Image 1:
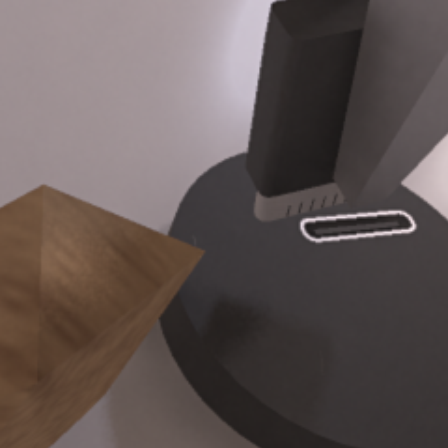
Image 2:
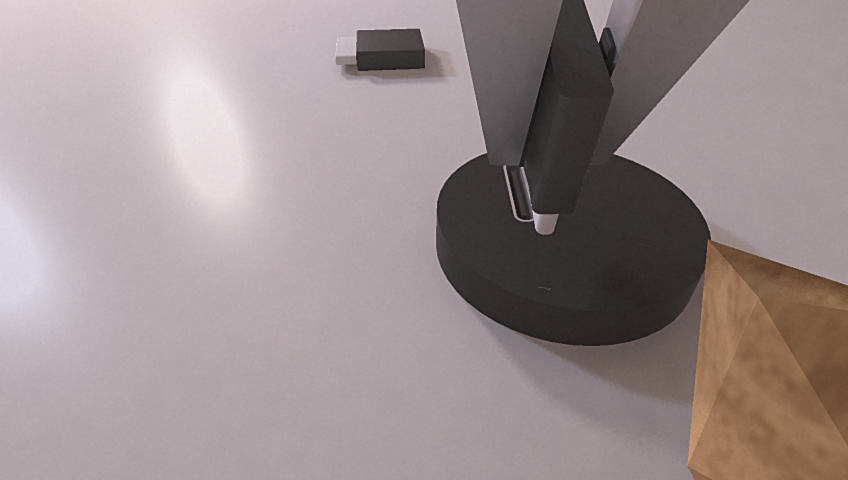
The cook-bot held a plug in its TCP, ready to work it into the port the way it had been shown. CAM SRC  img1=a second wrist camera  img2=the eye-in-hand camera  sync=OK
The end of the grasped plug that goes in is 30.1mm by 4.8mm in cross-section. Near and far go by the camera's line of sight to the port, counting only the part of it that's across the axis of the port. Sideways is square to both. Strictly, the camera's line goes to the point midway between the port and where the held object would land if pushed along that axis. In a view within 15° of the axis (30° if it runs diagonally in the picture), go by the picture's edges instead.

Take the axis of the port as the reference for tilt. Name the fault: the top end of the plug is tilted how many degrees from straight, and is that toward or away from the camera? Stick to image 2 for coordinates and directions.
14 degrees toward the camera
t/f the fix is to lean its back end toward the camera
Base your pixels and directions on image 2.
false
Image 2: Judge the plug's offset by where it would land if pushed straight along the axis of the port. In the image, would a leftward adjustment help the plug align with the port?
Yes
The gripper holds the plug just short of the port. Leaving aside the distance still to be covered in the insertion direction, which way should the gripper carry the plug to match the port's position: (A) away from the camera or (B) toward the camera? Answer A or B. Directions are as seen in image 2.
A
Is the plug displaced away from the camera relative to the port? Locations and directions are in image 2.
No
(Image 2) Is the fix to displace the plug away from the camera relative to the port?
Yes
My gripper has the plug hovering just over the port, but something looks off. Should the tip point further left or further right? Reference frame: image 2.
Further right.
